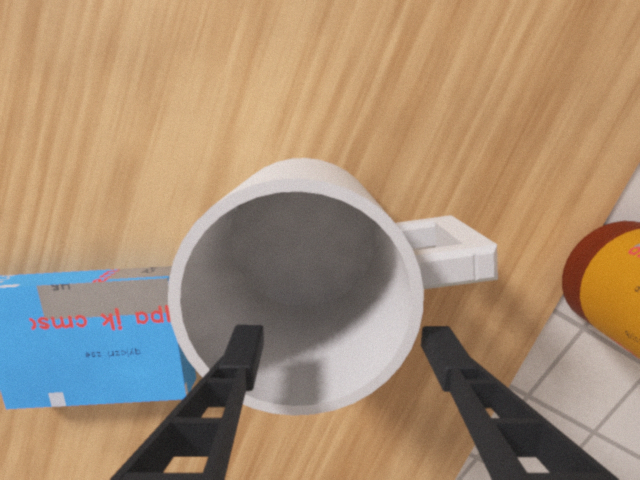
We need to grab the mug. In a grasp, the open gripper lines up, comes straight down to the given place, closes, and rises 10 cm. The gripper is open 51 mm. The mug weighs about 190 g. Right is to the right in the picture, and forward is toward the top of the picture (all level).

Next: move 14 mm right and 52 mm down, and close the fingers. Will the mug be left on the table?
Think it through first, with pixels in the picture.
Open fingertips: (308, 279) and (422, 280)
Their height above the table: 19 mm
Way in: clear.
The fingers overlap it by 61 mm from their tips.
Width at the pads: 5 mm
Once gripped, the pads press on it head-on.
Weight: about 190 g
Center of mass: (316, 256), 31 mm horizontally from the middle of where it's gripped
The pads can hold that.
Answer: No
